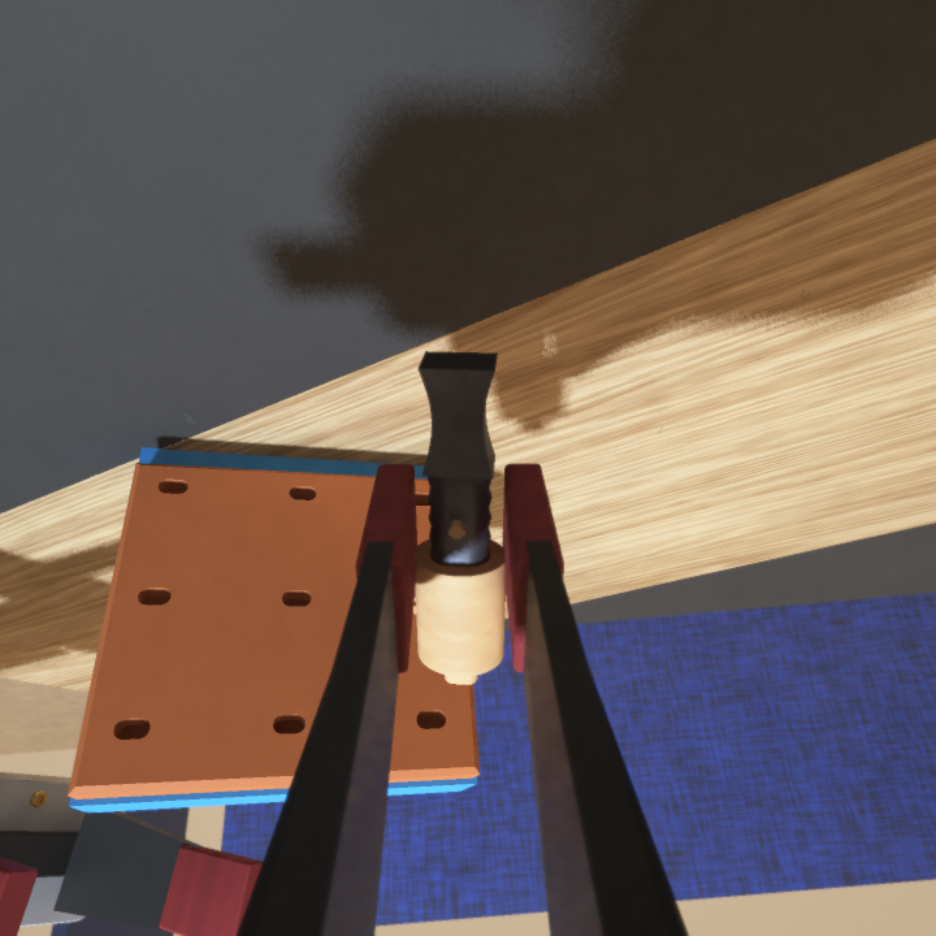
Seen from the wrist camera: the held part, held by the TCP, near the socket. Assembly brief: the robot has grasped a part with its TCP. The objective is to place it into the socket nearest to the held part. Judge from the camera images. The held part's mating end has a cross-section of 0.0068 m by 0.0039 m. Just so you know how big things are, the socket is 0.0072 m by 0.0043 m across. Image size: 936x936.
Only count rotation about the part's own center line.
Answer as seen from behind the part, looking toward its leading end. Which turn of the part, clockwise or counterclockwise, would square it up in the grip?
Counterclockwise
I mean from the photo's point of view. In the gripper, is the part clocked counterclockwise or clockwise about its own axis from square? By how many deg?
6 degrees clockwise
